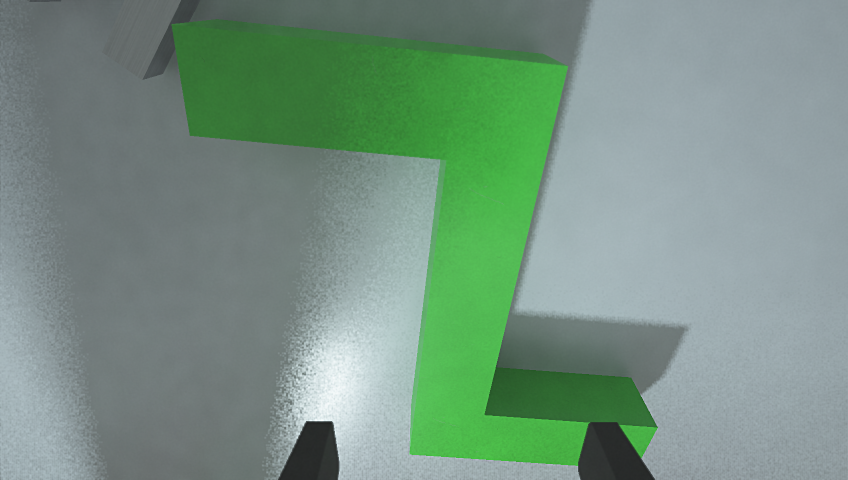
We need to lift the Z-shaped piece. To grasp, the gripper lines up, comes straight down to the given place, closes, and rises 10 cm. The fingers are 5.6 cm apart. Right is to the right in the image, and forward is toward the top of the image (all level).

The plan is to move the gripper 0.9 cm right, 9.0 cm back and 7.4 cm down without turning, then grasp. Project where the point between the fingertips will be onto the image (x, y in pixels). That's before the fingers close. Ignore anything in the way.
(460, 427)

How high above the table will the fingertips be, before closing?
1.2 cm

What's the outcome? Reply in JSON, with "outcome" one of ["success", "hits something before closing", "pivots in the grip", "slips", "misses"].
{"outcome": "hits something before closing"}
